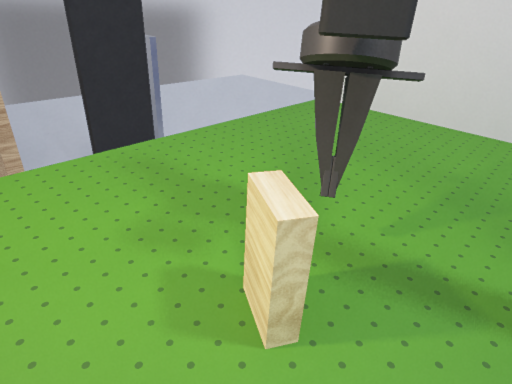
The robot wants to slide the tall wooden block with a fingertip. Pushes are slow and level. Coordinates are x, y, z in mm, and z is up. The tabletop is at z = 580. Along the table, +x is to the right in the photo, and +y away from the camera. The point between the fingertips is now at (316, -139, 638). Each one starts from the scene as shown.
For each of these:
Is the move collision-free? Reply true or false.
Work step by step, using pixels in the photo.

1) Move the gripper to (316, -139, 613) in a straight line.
Path of the gripper's tip: (327, 195) to (323, 218)
Height above the table: 58 mm to 33 mm
Nothing is in the way.
Answer: true

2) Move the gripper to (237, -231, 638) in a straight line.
Path of the gripper's tip: (327, 195) to (237, 257)
Height above the table: 58 mm to 58 mm
After 67 mm, a finger hits the tall wooden block at (276, 218).
Answer: false

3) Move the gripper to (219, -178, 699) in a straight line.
Path of the gripper's tip: (327, 195) to (218, 143)
Height above the table: 58 mm to 119 mm
Nothing is in the way.
Answer: true
